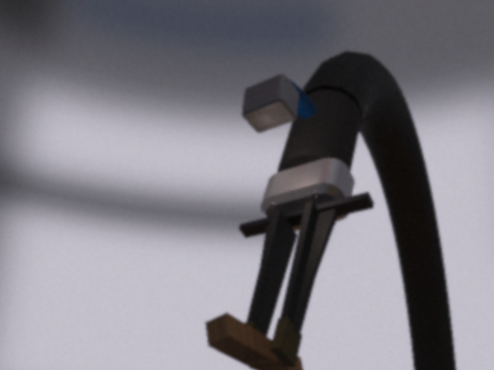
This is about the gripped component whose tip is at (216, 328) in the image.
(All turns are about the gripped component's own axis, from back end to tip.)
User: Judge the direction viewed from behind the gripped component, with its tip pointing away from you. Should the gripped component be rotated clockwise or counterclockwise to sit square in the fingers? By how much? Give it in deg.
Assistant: Counterclockwise, 16 degrees
